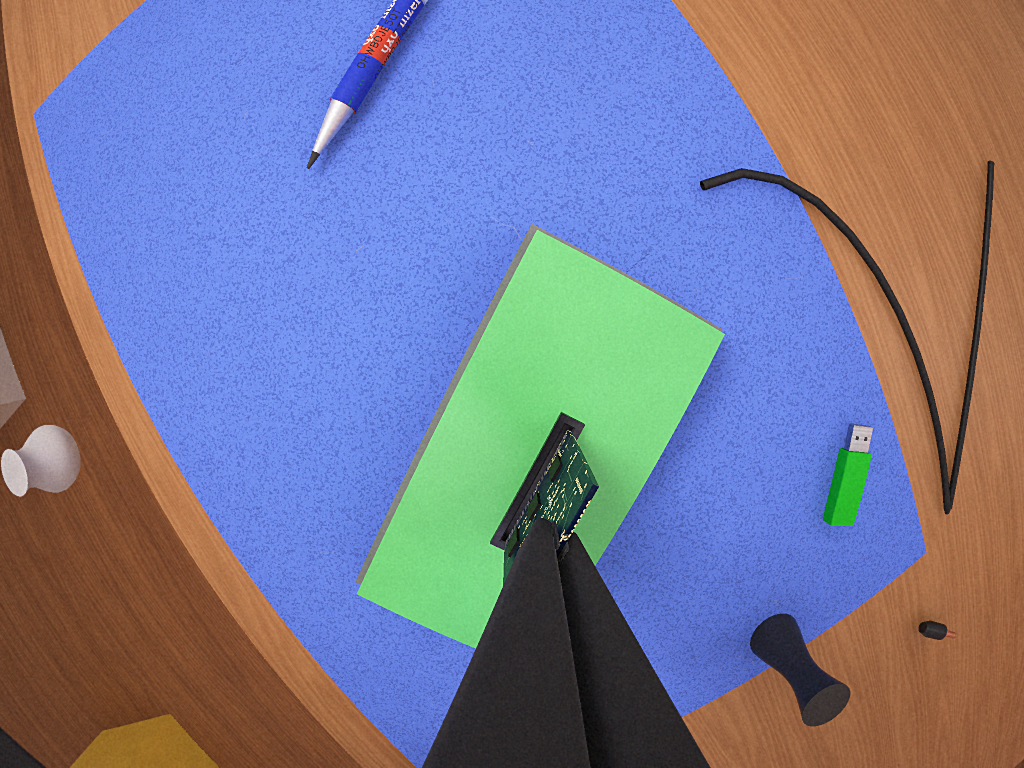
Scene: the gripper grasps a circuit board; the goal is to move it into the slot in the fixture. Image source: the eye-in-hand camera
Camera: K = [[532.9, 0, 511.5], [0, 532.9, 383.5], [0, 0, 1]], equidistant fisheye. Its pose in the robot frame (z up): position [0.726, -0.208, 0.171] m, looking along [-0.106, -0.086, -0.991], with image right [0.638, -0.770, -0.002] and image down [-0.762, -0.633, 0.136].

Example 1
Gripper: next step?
It's lined up and straight, so guide it straight in.
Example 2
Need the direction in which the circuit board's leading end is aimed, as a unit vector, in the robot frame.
[0.00, 0.00, -1.00]
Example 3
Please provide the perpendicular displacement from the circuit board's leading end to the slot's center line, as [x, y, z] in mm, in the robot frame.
[-0.4, -0.1, 0.0]
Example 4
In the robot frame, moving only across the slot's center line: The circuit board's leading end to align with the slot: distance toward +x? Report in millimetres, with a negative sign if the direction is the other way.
-0.4
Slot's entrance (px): (536, 486)
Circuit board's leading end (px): (537, 489)
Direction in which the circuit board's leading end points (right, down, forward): [0.00, -0.13, 0.99]
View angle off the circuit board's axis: 19°
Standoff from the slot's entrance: 3.4 mm
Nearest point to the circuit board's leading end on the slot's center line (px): (536, 490)
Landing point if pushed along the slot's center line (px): (536, 485)
